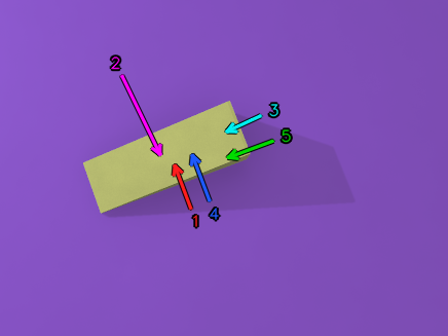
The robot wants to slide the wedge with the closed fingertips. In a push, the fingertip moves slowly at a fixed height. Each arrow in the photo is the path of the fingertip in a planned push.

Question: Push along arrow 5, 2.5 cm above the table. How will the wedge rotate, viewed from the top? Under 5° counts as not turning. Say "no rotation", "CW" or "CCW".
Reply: CW
